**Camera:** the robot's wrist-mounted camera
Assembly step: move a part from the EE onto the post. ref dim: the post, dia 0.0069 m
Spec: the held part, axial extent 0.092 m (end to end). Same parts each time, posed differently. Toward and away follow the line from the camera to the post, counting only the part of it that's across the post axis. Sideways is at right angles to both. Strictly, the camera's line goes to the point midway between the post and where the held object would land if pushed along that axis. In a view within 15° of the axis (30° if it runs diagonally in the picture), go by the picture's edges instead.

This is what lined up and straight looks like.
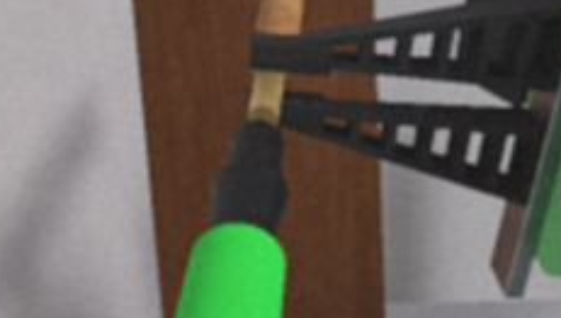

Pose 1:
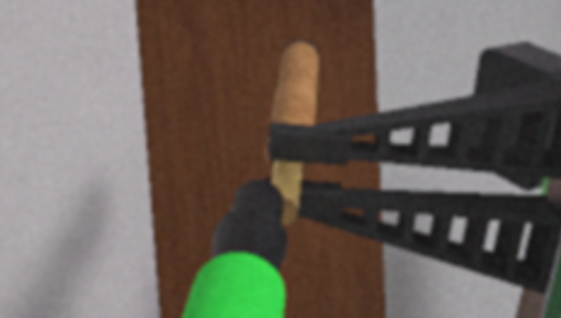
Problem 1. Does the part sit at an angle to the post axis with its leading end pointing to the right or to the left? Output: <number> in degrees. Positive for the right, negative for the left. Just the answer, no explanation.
1
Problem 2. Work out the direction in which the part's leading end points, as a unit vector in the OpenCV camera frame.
[-0.04, -0.36, 0.93]

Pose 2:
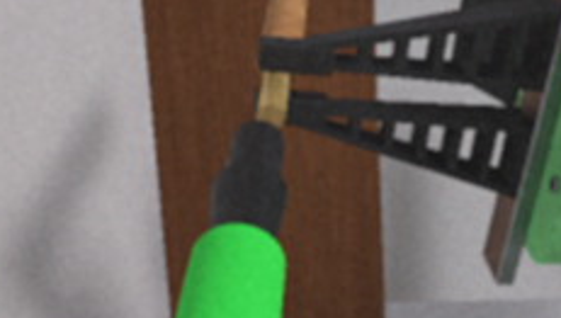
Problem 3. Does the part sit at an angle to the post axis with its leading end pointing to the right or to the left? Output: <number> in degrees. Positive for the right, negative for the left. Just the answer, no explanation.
0
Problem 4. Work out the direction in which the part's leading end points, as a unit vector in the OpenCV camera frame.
[-0.04, -0.51, 0.86]

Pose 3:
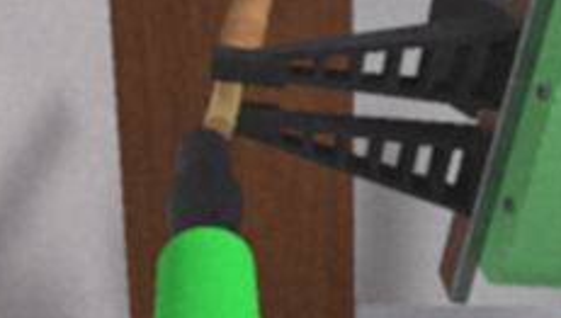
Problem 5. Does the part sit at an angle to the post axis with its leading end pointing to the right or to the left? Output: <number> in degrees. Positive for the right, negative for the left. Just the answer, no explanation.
-7
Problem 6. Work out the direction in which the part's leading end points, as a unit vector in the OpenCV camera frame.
[-0.17, -0.49, 0.85]

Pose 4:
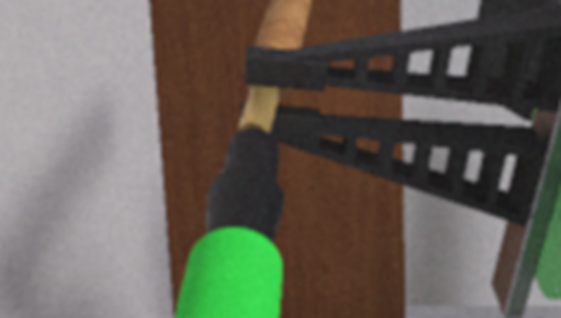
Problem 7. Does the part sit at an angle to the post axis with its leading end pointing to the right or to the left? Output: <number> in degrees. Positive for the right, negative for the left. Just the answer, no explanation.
-3
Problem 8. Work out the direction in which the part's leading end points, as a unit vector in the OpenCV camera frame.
[-0.05, -0.49, 0.87]

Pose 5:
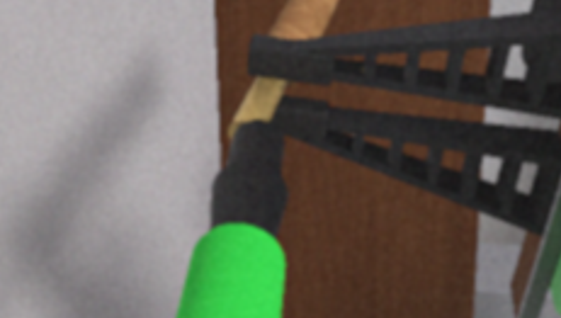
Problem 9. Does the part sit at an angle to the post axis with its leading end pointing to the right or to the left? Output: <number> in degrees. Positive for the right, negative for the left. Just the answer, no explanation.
-7
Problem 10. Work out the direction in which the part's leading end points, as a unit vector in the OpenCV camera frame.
[-0.04, -0.51, 0.86]

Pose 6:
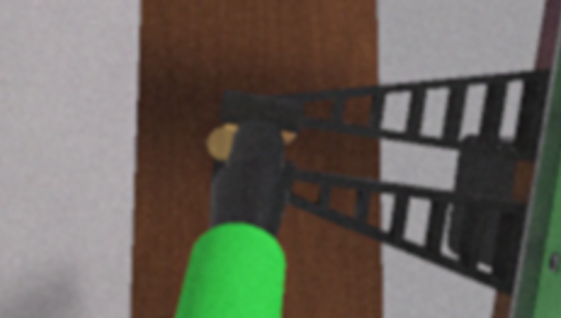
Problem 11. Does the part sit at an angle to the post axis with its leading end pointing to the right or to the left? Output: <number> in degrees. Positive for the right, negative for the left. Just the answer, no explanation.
-2
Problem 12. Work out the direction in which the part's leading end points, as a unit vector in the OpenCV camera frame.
[-0.04, -0.51, 0.86]

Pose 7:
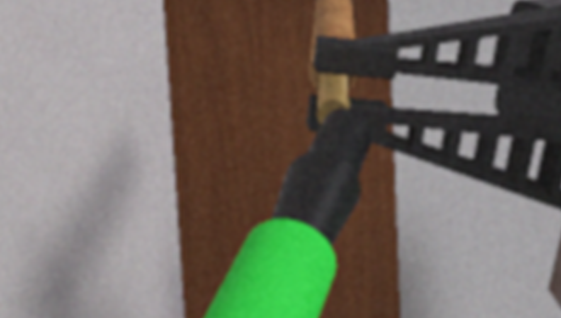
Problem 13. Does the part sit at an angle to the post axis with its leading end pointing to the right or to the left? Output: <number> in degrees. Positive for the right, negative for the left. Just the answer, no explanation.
13
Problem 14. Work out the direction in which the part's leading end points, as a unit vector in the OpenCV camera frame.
[0.19, -0.54, 0.82]
